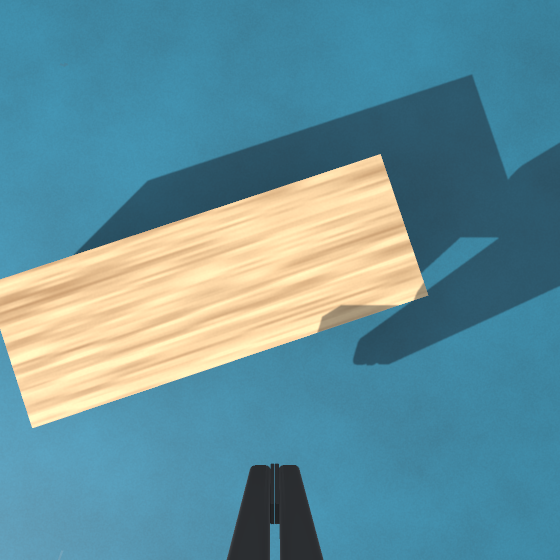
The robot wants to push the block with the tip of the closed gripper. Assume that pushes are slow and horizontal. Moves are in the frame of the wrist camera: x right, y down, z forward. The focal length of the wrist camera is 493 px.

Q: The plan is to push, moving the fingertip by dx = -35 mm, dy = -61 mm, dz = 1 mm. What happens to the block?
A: It slides, and turns clockwise by about 25° (seen from above).

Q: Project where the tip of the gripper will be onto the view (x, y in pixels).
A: (165, 280)

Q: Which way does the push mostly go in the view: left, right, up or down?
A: up
